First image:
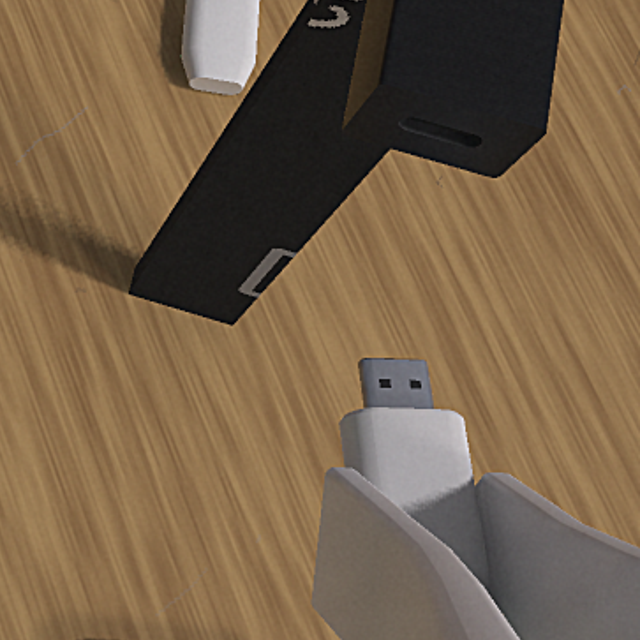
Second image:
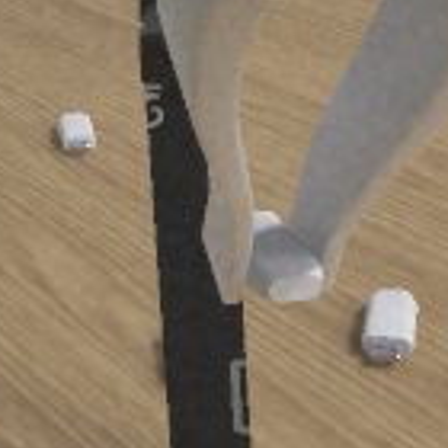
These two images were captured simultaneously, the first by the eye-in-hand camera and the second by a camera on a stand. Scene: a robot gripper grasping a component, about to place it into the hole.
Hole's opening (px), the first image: (440, 132)
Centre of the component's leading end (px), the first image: (392, 361)
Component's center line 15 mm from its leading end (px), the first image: (410, 482)
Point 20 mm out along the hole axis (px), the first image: (412, 303)
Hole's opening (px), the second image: (179, 58)
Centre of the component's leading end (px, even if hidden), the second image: (233, 215)
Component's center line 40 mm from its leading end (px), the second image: (295, 288)
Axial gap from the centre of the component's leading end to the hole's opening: 11.9 mm
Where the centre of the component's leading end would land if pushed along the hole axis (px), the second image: (233, 195)
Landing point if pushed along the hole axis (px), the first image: (406, 274)
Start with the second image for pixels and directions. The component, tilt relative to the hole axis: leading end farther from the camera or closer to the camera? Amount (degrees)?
Farther, 3°
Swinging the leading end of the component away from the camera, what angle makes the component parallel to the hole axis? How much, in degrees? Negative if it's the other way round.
-3
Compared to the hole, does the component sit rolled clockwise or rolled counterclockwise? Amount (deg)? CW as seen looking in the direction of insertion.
0°
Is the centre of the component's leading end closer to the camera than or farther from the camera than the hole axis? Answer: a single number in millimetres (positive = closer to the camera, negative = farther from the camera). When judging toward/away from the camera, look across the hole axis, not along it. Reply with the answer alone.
-31.2
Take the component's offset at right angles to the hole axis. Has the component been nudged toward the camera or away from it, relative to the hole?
Away from it
